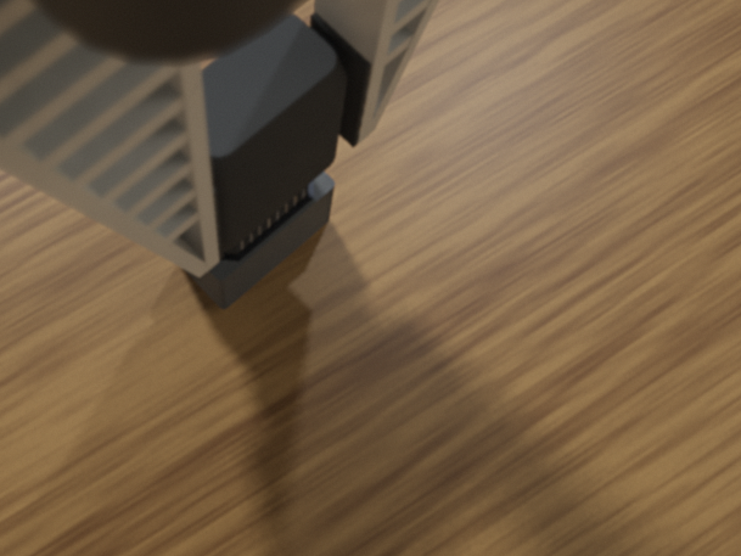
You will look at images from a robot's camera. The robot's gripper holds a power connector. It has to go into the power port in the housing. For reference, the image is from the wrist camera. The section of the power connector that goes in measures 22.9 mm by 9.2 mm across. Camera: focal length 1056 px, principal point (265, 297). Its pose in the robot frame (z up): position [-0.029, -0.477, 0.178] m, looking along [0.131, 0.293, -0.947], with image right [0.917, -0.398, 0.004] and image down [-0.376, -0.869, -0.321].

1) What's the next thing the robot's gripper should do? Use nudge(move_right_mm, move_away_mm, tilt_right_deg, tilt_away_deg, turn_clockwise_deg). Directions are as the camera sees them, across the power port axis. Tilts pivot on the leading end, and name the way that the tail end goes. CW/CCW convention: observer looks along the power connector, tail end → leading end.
nudge(0.0, 0.0, 0, 0, 0)
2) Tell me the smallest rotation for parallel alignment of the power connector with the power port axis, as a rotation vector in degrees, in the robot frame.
[0, 0, 0]
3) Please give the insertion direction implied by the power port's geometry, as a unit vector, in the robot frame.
[0.00, 0.00, -1.00]
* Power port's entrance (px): (254, 206)
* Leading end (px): (254, 205)
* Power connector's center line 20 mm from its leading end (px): (253, 151)
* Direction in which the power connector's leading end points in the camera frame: [0.00, 0.32, 0.95]
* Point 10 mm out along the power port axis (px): (253, 181)
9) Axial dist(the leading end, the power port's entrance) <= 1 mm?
Yes
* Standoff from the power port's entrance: 0.2 mm
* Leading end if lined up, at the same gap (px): (254, 206)
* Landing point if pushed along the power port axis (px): (254, 206)
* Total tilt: 0 degrees
